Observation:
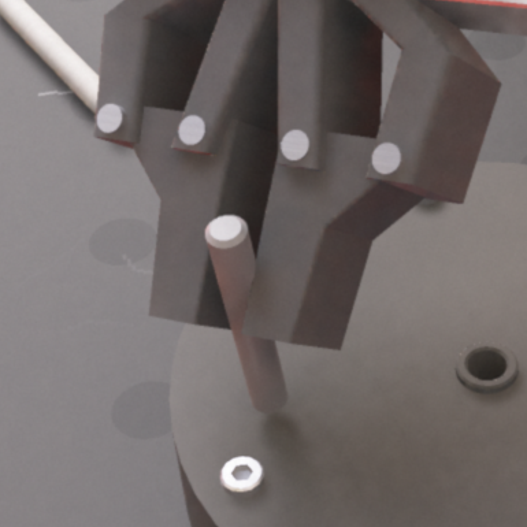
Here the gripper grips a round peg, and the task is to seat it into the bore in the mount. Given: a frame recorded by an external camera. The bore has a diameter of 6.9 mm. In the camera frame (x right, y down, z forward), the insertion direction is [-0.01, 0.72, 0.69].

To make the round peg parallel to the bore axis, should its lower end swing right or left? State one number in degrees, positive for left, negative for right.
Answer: 4
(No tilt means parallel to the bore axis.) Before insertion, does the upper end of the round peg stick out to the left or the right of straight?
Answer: left
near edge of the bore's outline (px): (488, 378)
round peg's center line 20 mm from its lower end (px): (252, 330)
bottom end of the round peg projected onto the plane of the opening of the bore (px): (270, 401)
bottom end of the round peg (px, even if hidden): (270, 400)
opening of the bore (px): (487, 363)
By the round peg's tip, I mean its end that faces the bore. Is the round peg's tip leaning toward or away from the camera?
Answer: It's leaning away from the camera.
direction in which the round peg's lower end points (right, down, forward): [0.05, 0.63, 0.77]
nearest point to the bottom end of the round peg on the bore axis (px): (487, 361)
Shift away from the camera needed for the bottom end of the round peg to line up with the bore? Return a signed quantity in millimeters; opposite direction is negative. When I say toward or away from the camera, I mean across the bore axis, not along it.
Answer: 6
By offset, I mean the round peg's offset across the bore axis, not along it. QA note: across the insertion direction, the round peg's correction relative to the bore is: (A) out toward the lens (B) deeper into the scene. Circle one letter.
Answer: B
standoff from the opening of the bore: 0 mm
